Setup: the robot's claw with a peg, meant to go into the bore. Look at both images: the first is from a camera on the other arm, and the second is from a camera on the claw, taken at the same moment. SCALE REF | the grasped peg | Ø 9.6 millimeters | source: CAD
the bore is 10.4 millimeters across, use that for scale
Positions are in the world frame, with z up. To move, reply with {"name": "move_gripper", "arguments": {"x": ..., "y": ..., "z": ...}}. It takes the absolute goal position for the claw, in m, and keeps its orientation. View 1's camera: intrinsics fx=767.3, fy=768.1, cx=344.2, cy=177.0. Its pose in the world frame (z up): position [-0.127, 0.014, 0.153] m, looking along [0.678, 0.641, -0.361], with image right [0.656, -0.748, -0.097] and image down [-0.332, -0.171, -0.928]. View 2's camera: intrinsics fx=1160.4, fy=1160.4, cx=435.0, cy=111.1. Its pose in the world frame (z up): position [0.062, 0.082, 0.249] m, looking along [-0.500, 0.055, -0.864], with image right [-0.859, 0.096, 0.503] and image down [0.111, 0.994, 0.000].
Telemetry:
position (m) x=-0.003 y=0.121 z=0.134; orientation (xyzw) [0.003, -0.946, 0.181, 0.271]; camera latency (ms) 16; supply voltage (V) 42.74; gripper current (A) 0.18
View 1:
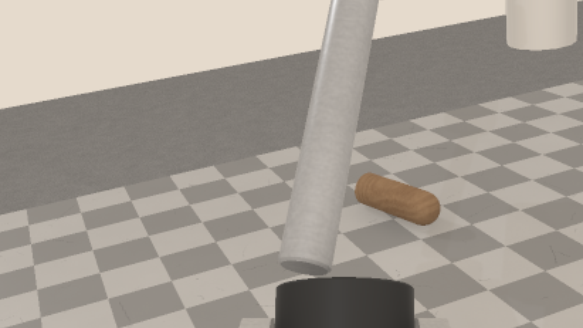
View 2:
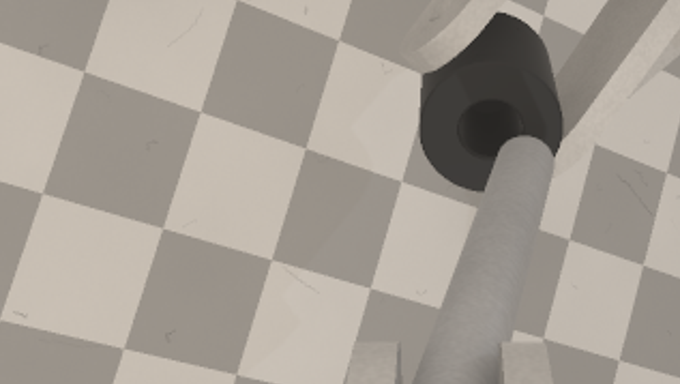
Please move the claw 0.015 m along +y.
{"name": "move_gripper", "arguments": {"x": -0.003, "y": 0.136, "z": 0.134}}
